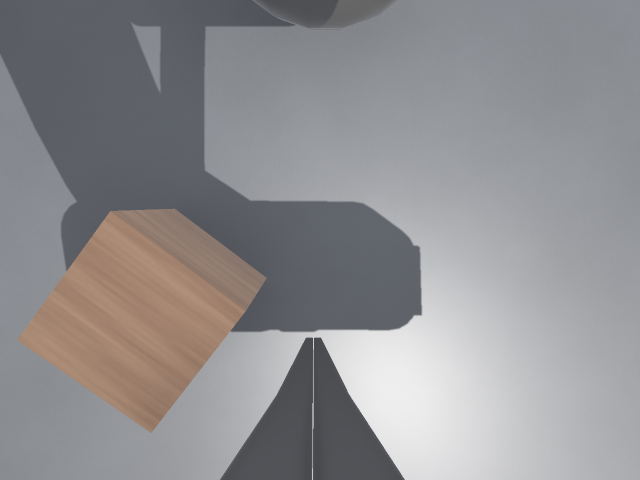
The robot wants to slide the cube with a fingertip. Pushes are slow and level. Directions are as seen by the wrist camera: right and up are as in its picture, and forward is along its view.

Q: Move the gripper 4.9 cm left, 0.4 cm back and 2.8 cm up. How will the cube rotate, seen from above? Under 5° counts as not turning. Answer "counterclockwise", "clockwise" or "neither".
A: counterclockwise

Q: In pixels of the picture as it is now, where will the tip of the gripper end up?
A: [158, 267]

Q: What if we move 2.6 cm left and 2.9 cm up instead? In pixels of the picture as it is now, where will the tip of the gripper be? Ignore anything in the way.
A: [232, 262]
